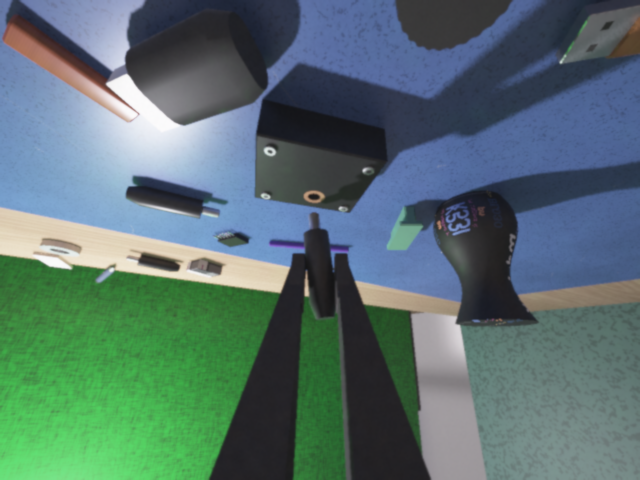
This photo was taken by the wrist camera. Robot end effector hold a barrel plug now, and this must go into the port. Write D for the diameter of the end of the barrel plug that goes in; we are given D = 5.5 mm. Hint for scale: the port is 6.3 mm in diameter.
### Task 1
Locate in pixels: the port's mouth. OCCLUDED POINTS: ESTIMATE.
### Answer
[314, 196]
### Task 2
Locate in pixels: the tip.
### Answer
[313, 213]
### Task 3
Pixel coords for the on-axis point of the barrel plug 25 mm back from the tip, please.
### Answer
[318, 261]
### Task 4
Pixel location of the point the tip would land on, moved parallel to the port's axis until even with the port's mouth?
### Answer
[314, 204]
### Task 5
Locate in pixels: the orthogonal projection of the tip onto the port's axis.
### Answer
[313, 206]
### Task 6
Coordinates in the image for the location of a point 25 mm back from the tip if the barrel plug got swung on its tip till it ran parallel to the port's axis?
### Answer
[310, 261]
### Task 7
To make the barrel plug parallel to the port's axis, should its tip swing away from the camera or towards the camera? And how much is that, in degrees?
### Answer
0.2° away
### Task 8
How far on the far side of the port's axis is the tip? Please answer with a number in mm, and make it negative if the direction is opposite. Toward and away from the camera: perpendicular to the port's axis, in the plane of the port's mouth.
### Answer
7
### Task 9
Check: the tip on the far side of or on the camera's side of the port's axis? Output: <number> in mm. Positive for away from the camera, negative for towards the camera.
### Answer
7
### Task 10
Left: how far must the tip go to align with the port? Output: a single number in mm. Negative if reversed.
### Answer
0
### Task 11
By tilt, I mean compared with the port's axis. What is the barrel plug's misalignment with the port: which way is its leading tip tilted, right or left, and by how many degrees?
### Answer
Left, 8.4 degrees
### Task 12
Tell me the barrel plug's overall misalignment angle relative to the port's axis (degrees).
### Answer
8.4
